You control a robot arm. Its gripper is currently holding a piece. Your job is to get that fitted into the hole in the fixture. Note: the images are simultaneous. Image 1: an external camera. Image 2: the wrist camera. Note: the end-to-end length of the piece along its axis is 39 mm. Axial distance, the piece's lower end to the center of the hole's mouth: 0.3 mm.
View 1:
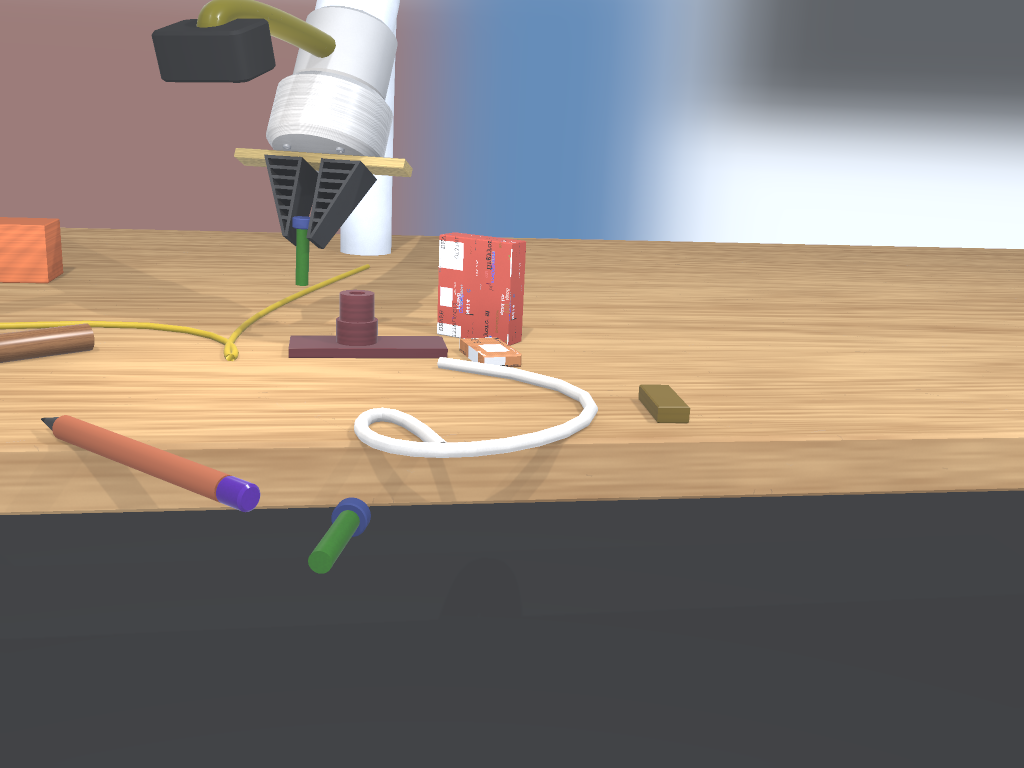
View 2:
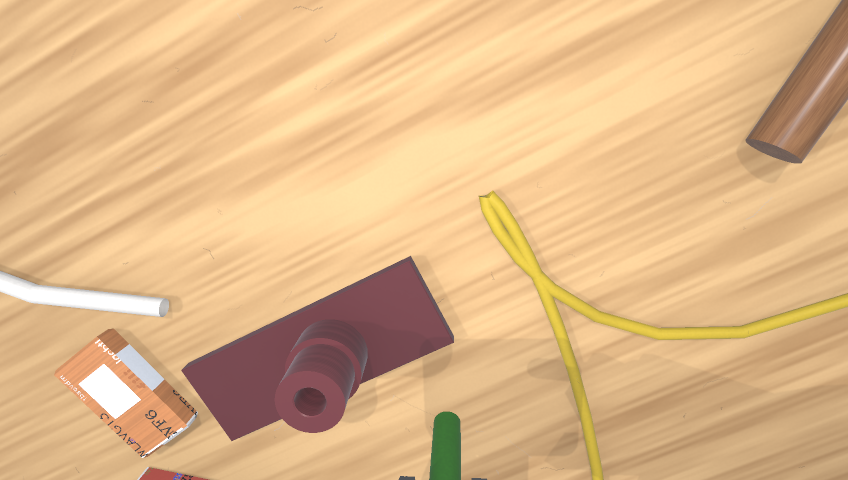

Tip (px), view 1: [301, 284]
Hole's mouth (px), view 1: [357, 292]
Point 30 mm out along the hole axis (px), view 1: [357, 239]
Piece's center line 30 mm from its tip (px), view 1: [303, 233]
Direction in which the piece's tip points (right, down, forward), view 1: [-0.08, 0.96, 0.28]
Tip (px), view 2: [447, 423]
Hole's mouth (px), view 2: [309, 402]
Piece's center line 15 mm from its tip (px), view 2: [445, 462]
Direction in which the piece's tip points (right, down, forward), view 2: [0.07, -0.26, 0.96]
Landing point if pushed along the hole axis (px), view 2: [447, 422]
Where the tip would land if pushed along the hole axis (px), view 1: [301, 285]
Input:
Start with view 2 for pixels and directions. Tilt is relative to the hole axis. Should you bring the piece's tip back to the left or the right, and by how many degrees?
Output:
The left, 2°
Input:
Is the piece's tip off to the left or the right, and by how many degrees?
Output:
The right, 2°
